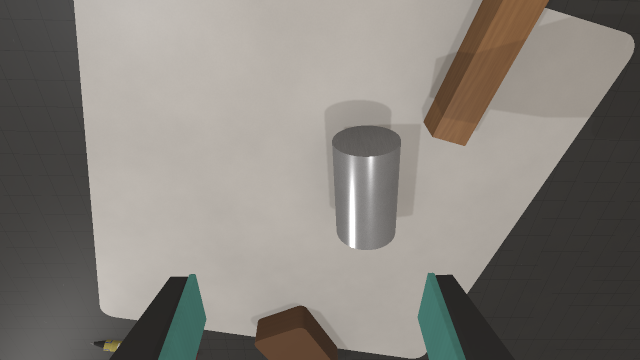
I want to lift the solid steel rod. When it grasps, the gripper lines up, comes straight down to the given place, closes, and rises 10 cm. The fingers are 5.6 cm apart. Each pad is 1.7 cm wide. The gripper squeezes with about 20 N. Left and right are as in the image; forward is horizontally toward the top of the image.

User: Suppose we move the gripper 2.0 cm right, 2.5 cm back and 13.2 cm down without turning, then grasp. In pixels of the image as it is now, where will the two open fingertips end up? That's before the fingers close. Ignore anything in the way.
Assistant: (299, 143) and (394, 143)

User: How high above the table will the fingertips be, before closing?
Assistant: 2.6 cm

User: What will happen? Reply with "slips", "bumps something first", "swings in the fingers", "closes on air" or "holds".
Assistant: bumps something first

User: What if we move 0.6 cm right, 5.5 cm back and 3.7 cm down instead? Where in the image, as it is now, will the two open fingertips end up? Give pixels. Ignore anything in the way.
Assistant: (261, 313) and (394, 312)

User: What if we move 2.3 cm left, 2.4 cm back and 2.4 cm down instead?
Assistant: (162, 288) and (326, 287)
